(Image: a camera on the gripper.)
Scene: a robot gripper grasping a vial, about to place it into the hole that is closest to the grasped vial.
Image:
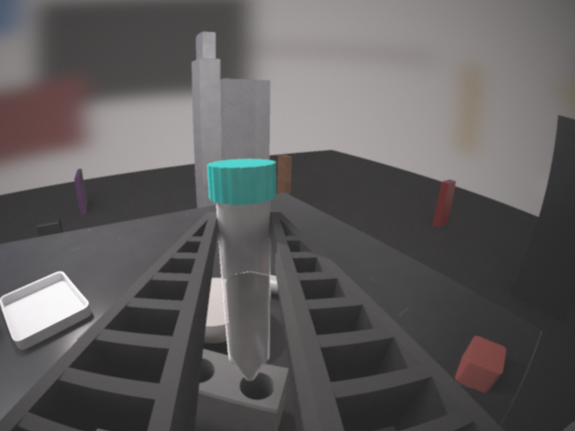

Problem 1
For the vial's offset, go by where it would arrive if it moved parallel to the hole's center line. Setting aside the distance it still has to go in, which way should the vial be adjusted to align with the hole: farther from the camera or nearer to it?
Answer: Farther
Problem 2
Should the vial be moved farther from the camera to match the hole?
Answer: Yes
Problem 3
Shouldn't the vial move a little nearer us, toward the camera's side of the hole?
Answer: No
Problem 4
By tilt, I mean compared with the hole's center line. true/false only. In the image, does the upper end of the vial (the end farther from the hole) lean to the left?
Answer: true
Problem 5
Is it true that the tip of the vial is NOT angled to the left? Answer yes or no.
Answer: yes
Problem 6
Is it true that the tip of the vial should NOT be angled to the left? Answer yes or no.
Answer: no
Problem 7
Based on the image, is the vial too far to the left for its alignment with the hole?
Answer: Yes
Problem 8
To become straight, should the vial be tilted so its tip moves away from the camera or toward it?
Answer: It should be tilted so its tip moves away from the camera.
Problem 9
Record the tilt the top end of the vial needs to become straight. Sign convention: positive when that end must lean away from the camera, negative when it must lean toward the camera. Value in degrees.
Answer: -5°
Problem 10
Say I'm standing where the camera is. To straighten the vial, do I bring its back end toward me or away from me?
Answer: Toward
